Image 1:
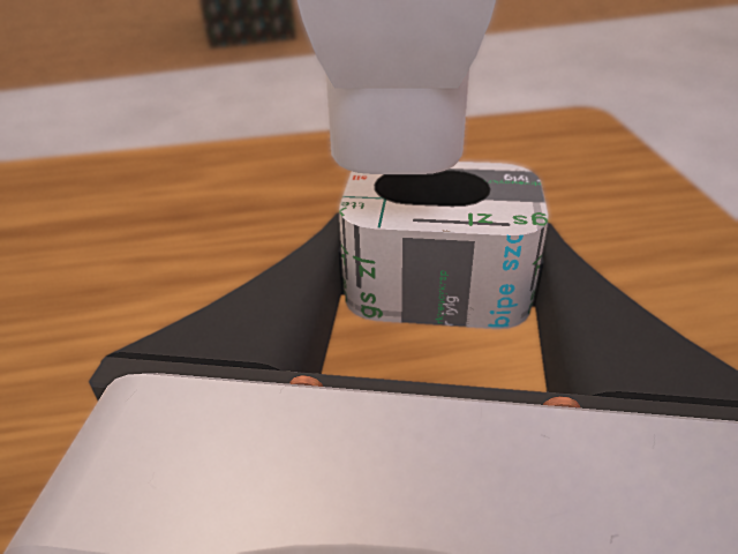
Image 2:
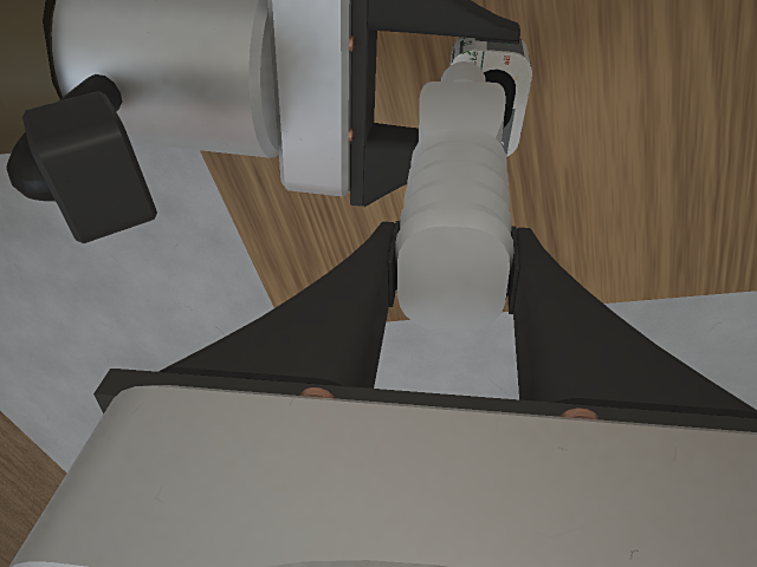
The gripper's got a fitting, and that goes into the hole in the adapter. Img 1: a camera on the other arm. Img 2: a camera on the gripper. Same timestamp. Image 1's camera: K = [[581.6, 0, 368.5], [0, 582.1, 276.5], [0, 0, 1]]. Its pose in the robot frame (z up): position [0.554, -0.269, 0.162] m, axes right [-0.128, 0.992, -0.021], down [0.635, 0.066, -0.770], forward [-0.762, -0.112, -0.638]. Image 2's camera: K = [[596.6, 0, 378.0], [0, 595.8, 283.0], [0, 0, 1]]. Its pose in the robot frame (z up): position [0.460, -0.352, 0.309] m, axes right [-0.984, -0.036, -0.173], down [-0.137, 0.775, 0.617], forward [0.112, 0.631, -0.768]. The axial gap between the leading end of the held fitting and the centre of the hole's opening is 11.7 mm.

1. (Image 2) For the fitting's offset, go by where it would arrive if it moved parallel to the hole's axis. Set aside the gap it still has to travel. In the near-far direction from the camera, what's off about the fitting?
It's too near the camera.
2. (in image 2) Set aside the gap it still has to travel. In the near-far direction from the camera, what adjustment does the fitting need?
Move it farther from the camera.
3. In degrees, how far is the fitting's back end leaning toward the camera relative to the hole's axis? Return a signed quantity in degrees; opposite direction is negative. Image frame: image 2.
0
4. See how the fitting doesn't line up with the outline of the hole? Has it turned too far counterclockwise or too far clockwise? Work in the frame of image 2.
counterclockwise
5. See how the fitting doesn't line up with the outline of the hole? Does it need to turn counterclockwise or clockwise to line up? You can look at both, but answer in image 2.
clockwise
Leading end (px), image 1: (396, 155)
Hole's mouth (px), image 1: (431, 186)
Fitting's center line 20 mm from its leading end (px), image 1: (397, 33)
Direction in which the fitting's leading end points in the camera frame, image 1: [0.02, 0.80, 0.60]
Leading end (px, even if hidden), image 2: (462, 95)
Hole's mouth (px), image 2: (492, 102)
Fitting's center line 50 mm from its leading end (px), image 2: (458, 164)
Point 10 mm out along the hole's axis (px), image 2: (492, 113)
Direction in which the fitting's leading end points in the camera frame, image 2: [0.13, -0.62, 0.78]
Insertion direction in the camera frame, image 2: [0.13, -0.62, 0.78]
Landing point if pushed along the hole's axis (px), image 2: (463, 82)
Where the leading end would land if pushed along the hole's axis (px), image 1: (396, 213)
